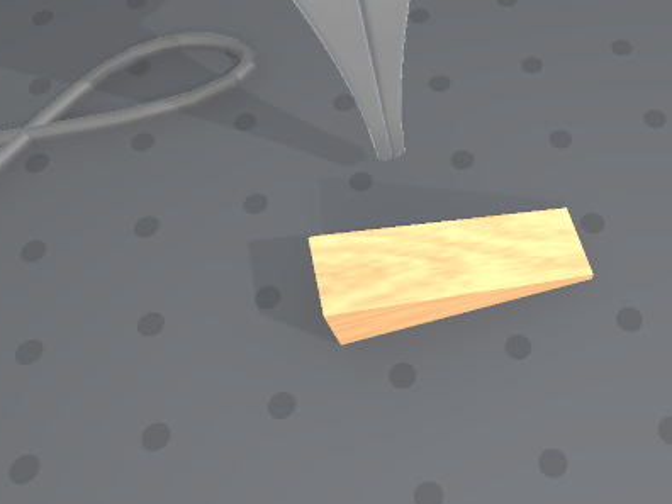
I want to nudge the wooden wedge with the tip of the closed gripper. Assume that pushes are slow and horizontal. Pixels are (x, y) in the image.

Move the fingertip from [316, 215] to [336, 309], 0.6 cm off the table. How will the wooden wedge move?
It slides, and turns counterclockwise by about 25° (seen from above).
